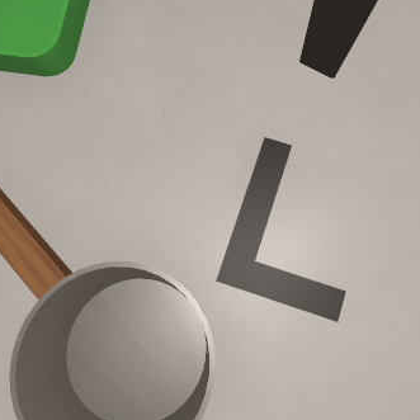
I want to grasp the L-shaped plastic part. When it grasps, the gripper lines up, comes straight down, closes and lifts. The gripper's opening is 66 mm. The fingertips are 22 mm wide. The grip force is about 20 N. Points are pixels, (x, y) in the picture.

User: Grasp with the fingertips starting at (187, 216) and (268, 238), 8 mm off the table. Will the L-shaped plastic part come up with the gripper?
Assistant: Yes.
